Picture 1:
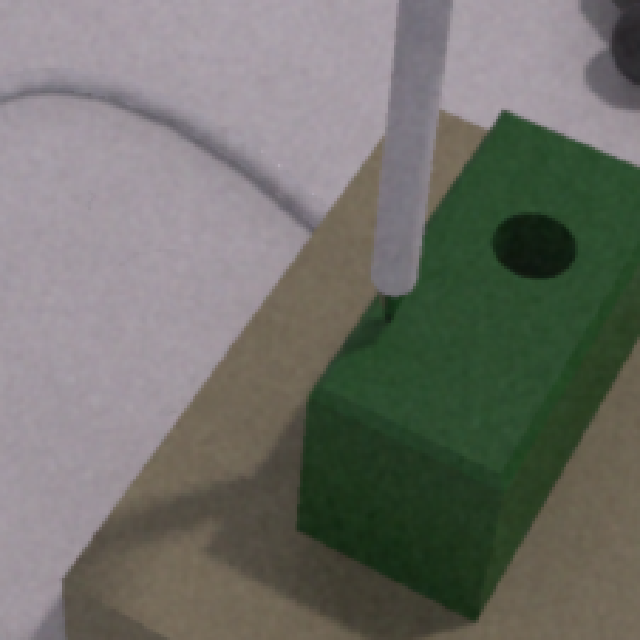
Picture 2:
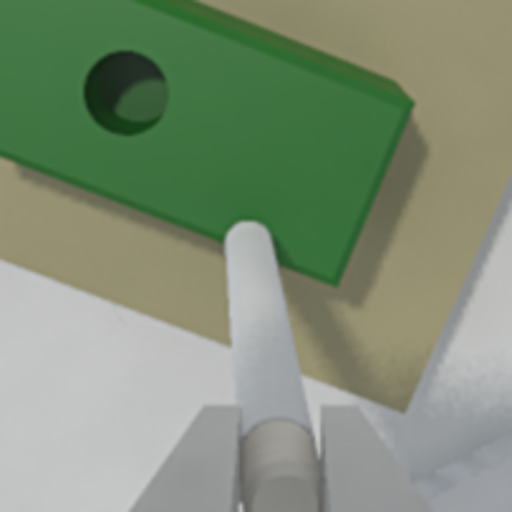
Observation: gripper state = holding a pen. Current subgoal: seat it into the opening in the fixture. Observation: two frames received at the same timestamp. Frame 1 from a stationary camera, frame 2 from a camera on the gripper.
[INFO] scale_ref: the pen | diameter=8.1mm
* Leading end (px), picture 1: (388, 320)
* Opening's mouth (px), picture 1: (534, 245)
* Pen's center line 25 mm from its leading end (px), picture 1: (397, 241)
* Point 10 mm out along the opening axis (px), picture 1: (541, 211)
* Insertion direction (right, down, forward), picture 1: [0.01, 0.66, 0.75]
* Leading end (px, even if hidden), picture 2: (246, 226)
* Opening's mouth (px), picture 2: (126, 93)
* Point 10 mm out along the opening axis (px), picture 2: (119, 99)
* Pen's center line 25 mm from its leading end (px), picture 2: (250, 258)
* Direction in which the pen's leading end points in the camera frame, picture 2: [-0.06, -0.21, 0.98]
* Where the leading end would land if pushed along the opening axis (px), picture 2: (246, 226)
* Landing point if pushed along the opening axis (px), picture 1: (388, 321)

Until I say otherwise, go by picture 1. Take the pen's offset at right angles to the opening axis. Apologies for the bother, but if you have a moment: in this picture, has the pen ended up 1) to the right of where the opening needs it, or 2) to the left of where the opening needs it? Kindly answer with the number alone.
2

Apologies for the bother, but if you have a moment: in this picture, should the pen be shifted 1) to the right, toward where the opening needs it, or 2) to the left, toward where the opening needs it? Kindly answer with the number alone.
1

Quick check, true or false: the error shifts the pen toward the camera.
True

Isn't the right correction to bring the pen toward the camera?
No

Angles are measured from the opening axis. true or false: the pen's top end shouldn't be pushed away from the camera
false

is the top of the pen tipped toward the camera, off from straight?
yes
